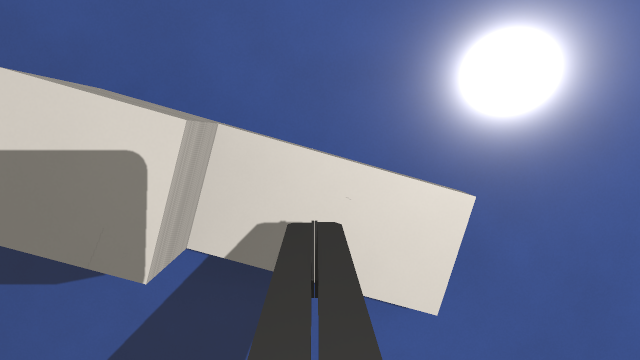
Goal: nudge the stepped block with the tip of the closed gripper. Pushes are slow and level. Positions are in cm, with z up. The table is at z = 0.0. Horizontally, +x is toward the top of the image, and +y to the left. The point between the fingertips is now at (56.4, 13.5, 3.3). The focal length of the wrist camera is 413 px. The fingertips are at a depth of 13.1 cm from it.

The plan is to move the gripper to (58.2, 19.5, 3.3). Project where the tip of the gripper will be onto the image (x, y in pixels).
(122, 173)

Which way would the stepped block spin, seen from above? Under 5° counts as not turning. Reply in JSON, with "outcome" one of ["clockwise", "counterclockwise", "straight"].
{"outcome": "straight"}

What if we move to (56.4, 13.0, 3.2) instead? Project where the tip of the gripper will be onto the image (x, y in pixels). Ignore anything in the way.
(332, 229)

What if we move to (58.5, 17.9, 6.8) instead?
(118, 176)

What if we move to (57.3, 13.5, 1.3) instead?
(314, 195)

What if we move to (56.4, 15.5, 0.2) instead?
(265, 211)

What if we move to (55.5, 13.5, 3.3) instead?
(314, 259)

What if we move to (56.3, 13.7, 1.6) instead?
(311, 224)

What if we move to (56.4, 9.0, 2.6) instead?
(451, 224)
